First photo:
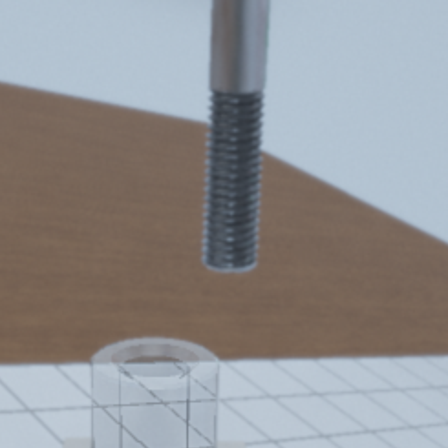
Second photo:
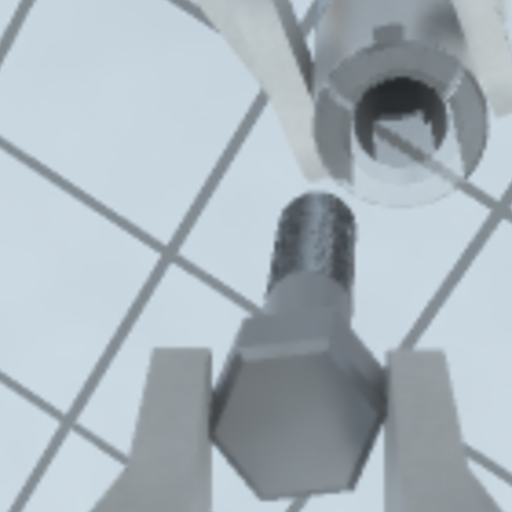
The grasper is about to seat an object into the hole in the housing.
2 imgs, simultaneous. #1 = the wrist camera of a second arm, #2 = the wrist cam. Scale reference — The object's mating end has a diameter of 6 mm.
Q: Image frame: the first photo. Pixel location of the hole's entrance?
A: (154, 359)

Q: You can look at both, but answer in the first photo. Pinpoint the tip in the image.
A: (229, 263)

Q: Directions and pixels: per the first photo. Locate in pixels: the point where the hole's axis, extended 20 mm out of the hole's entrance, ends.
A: (156, 178)

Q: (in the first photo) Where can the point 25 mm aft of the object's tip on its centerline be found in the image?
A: (239, 26)

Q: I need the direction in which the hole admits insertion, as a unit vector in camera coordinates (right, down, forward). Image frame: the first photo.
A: [0.00, 0.96, 0.28]

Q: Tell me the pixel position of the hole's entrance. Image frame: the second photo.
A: (401, 126)

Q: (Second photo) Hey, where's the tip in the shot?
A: (317, 227)

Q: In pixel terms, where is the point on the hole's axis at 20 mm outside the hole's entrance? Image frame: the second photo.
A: (411, 211)

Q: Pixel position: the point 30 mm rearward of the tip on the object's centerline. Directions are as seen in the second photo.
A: (301, 372)

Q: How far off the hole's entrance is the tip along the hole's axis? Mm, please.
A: 10 mm

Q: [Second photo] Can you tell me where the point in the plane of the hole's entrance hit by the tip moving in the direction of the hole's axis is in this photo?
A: (317, 183)

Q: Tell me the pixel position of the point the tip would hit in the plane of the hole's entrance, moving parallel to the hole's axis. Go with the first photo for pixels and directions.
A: (226, 353)

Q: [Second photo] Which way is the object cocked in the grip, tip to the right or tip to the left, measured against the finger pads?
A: Right

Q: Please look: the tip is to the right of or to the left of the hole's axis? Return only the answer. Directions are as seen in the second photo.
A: Left

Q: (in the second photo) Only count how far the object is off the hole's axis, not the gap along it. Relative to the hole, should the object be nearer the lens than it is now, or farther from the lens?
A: Nearer

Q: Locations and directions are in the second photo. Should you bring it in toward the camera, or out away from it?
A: In toward the camera

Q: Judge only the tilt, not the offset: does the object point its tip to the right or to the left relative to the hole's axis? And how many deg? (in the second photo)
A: Right, 2°

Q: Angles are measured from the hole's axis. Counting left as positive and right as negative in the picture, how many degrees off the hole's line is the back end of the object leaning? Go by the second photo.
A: 2°

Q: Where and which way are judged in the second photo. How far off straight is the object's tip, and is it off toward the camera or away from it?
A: 3°, away from the camera

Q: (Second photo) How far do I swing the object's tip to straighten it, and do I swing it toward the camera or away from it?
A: 3°, toward the camera

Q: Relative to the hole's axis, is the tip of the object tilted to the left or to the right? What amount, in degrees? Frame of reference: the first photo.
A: Left, 1°

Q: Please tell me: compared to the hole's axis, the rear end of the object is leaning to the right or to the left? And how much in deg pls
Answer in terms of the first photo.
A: Right, 1°

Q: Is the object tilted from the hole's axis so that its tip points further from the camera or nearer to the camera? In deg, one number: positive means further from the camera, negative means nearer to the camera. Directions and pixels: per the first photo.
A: 3

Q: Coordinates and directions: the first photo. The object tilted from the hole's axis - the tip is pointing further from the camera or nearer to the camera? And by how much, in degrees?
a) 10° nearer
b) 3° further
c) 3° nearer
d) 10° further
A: b

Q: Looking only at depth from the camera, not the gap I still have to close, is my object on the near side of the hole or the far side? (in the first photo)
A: It's on the far side.

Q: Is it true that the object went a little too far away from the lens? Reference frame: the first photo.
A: Yes
